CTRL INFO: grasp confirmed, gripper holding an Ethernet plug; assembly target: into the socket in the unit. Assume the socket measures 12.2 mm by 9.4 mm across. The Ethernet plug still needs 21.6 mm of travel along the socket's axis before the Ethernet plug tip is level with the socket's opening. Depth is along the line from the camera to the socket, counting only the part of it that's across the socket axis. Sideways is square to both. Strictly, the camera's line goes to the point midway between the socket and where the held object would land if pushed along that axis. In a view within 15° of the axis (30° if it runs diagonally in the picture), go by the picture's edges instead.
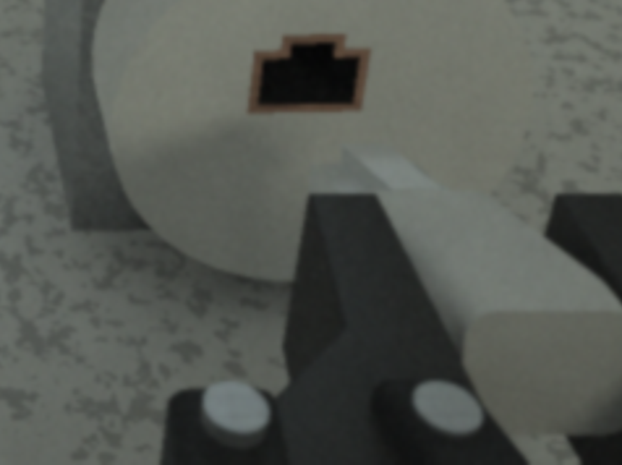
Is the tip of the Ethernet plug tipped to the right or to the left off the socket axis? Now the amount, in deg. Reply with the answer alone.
Left, 10°
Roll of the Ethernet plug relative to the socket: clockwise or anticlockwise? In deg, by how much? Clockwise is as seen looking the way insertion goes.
Clockwise, 1°
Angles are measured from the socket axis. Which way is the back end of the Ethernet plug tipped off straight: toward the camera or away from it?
The back end is tipped toward the camera.
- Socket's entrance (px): (308, 81)
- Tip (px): (361, 192)
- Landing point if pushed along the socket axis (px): (304, 78)
